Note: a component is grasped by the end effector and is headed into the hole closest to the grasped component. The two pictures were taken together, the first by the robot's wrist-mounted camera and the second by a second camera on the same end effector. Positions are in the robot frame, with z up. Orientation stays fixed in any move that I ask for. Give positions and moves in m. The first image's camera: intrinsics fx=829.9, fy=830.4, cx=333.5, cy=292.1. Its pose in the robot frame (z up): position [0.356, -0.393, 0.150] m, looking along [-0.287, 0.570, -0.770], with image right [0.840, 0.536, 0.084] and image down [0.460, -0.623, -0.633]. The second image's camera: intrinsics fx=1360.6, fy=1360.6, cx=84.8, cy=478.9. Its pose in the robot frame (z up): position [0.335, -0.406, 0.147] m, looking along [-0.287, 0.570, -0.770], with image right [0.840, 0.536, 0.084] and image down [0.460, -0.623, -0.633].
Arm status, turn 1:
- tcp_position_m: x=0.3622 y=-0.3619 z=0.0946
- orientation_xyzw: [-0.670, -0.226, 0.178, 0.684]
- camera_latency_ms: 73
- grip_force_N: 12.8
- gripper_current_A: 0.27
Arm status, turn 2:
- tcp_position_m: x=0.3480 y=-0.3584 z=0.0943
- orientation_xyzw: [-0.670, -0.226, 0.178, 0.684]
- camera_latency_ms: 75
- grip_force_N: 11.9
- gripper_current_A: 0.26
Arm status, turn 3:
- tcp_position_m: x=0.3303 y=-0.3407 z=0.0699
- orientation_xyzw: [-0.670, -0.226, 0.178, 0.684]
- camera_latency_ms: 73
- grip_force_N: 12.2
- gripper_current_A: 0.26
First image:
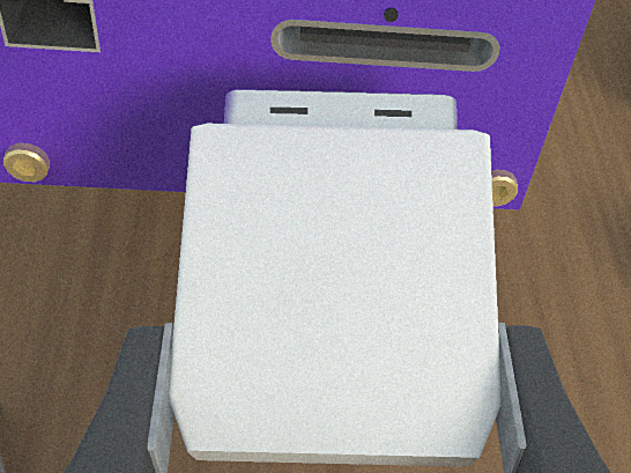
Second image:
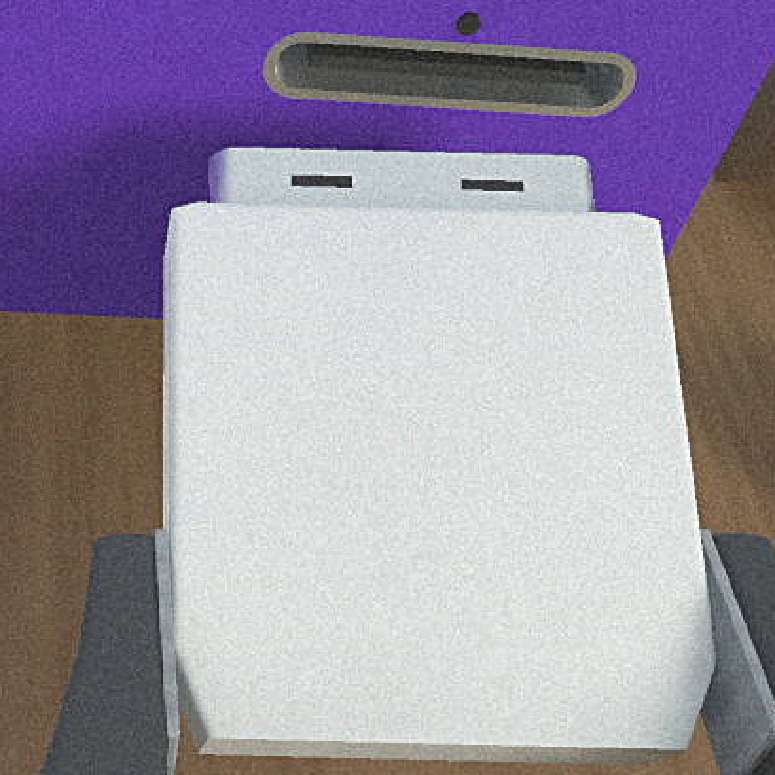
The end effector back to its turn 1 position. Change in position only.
x=0.0319 y=-0.0212 z=0.0247

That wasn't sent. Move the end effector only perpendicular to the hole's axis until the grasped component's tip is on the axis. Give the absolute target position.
x=0.3358 y=-0.3371 z=0.0699
